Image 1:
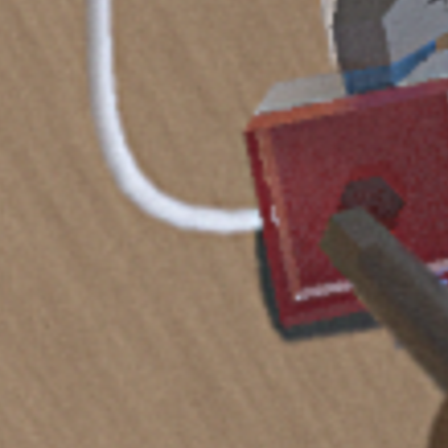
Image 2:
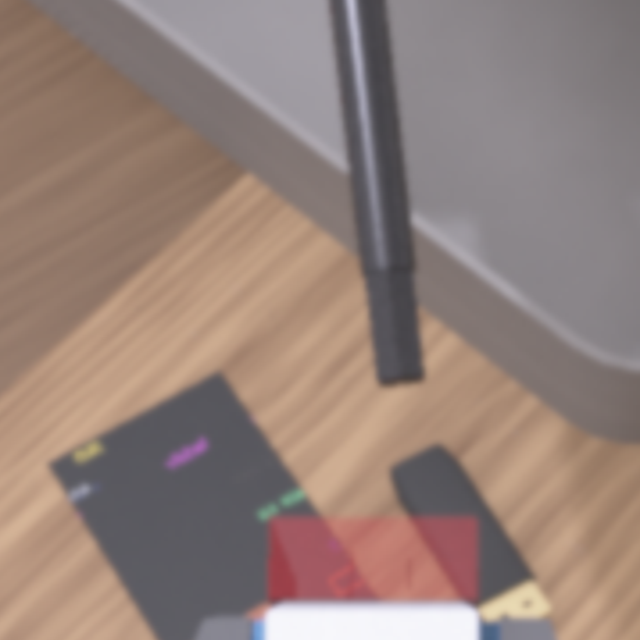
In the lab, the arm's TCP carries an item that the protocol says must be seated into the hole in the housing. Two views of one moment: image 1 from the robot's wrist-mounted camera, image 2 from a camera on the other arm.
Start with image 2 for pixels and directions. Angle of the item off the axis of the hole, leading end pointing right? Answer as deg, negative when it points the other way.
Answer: 8

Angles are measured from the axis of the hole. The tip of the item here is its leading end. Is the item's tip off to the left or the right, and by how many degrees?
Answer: The right, 8°

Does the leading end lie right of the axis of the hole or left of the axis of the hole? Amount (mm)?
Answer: Right, 1.7 mm

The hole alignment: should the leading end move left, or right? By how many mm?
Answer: Left, 1.7 mm

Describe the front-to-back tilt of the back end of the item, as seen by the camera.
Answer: Leaning toward the camera
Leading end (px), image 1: (349,236)
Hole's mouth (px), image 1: (369,208)
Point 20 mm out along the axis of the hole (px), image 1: (349,269)
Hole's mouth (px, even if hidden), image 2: (380,552)
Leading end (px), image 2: (401,383)
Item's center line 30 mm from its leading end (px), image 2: (362,48)
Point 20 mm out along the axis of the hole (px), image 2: (383,350)
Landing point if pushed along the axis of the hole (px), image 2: (399,552)
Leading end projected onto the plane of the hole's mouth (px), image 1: (365,188)

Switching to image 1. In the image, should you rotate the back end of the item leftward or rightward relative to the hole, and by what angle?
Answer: Leftward, 19°

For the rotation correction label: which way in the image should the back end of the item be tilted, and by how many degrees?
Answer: Left, 19°

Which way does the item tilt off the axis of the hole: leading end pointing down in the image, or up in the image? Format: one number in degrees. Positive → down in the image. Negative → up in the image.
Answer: -3

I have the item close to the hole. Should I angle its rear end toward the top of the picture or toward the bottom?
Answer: Top
